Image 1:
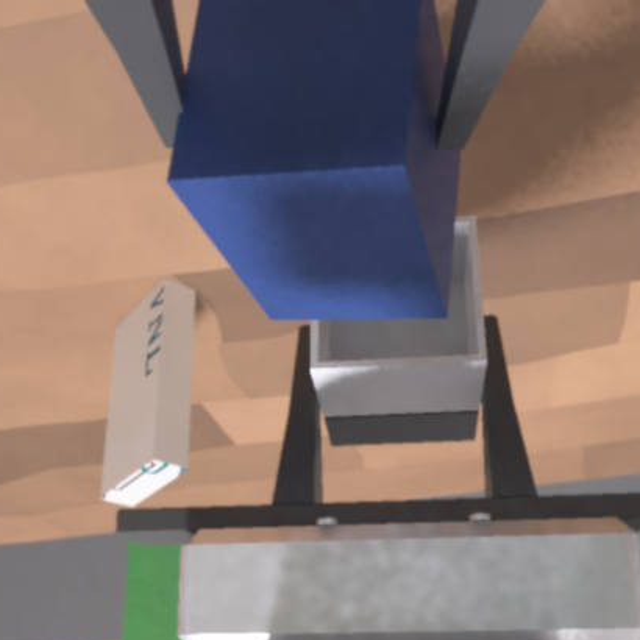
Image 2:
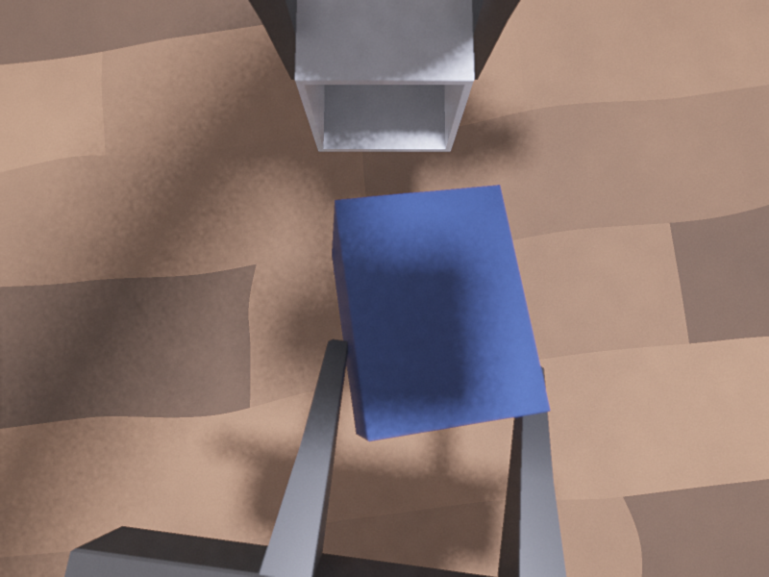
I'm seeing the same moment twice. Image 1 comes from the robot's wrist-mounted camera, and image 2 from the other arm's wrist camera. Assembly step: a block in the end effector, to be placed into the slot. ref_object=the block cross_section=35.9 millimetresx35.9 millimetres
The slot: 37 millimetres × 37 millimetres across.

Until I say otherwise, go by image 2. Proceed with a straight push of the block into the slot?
Not yet. Tilt the block's tail end 9° left and 6° to the far side, pivoting on its leading end. Turn it 7° counterclockwise, as seen from its tail end. Move the block 5.4 mm left and 6.9 mm to the far side. Then push it straight in.
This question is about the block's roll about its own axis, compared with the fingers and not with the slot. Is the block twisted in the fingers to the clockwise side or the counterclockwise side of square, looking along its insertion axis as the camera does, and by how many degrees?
the clockwise side, 7 degrees
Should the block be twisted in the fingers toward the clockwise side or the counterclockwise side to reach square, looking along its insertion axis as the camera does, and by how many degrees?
the counterclockwise side, 7 degrees
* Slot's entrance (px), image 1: (395, 290)
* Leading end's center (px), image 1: (365, 237)
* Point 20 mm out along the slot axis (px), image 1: (392, 237)
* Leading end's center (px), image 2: (405, 223)
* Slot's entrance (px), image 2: (384, 121)
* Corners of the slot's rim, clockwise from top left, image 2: (304, 84), (464, 84), (445, 149), (323, 149)
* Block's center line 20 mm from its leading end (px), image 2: (419, 302)
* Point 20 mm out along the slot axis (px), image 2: (384, 193)
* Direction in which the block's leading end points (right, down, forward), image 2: [-0.15, -0.96, 0.23]
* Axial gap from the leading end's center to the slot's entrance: 29.8 mm
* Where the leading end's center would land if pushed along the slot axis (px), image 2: (405, 108)
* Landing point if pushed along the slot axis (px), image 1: (374, 316)
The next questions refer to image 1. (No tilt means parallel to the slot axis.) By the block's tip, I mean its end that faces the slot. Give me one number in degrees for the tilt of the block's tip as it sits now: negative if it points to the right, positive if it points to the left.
-9°
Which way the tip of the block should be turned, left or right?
It should be turned to the left.
